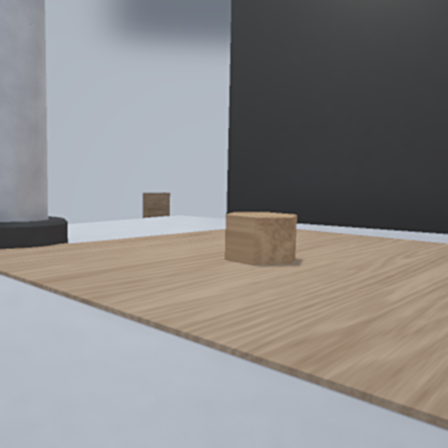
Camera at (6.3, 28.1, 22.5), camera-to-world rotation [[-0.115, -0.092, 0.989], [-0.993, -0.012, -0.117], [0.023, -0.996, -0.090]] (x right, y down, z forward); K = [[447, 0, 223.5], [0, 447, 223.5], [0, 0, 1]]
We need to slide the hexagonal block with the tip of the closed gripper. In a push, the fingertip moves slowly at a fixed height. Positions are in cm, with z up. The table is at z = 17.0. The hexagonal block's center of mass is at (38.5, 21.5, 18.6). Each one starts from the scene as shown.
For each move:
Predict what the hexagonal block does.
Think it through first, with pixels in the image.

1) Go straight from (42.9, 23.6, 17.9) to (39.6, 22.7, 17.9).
Center of mass: (261, 236)
Path: (226, 239) to (243, 245)
Looking along the push, its line passes 0.8 cm right of the center of mass.
Pushing on the right turns it counterclockwise.
Answer: It slides, and turns counterclockwise by about 20° (seen from above).

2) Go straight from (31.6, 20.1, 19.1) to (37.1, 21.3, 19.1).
Center of mass: (261, 236)
Path: (308, 244) to (268, 233)
Looking along the push, its line passes 0.1 cm left of the center of mass.
That leaves almost no lever to turn it.
Answer: It slides along with almost no turn.

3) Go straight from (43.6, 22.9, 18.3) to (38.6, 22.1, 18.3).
Center of mass: (261, 236)
Path: (233, 233) to (253, 241)
Looking along the push, its line passes 0.5 cm right of the center of mass.
Pushing on the right turns it counterclockwise.
Answer: It slides, and turns counterclockwise by about 15° (seen from above).
